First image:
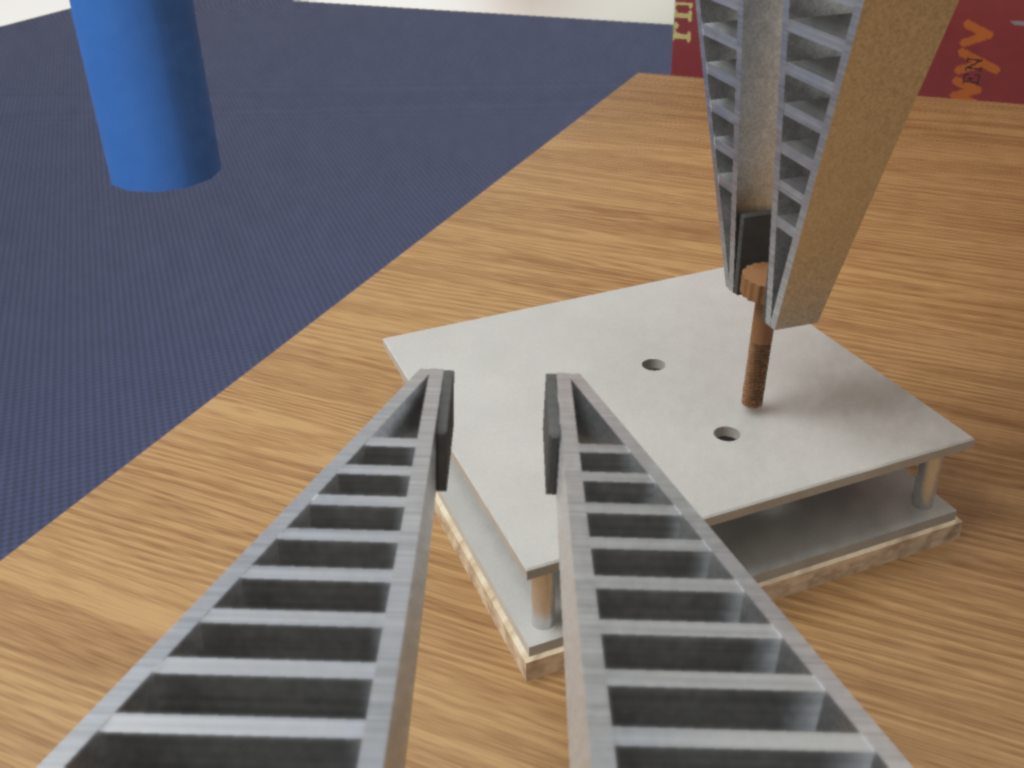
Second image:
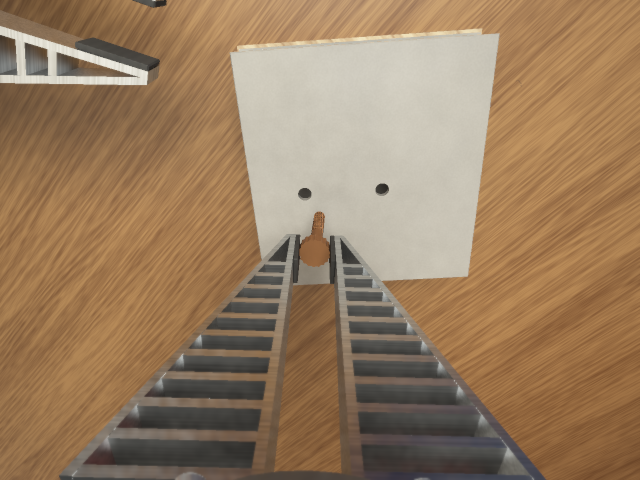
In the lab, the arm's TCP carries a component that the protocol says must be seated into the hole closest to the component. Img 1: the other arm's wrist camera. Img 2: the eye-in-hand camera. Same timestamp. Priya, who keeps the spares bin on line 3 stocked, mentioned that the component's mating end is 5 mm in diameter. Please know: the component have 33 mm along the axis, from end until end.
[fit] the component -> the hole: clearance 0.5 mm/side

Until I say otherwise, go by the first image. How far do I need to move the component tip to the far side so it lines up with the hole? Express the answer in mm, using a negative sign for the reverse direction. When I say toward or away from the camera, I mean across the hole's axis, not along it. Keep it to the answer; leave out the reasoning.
-11

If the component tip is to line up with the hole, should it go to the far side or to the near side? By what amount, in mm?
near side, 11 mm

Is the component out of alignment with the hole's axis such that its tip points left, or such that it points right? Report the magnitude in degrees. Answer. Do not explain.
left, 1.7 degrees

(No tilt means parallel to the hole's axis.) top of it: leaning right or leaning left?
right

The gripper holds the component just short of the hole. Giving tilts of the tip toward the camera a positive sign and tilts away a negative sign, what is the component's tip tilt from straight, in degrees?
-2.4°

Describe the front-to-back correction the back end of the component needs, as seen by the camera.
Leaning away from the camera
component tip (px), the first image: (751, 403)
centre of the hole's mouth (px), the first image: (727, 433)
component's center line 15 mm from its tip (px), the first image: (759, 348)
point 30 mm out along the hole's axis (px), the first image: (738, 315)
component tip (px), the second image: (319, 216)
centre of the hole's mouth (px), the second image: (304, 194)
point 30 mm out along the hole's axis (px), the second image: (301, 223)
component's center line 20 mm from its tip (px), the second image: (316, 237)
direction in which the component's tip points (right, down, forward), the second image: [0.06, -0.47, 0.88]
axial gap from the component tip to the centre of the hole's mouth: 2 mm
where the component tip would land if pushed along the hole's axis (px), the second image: (319, 214)
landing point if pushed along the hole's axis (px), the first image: (750, 410)

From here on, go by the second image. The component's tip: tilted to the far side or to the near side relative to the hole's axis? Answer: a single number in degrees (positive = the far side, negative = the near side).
-0.3

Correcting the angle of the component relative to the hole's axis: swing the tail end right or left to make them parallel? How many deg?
right, 2.9 degrees

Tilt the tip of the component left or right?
Left
